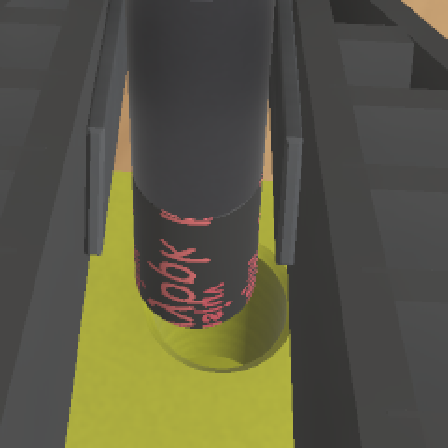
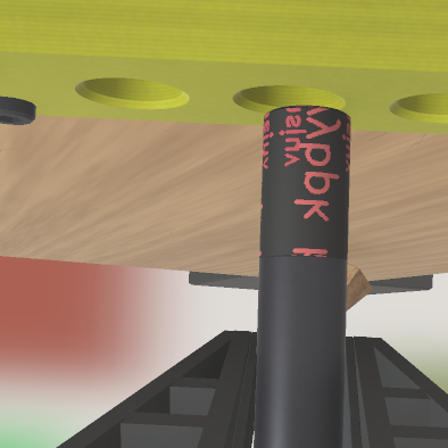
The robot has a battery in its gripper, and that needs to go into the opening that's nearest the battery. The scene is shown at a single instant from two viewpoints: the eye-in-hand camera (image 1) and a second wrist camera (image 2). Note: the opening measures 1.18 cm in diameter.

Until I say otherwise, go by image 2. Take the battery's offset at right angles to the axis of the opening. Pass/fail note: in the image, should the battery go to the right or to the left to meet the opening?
To the left
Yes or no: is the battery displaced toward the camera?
No
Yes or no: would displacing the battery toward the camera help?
Yes
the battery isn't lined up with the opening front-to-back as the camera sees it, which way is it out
back, away from the camera
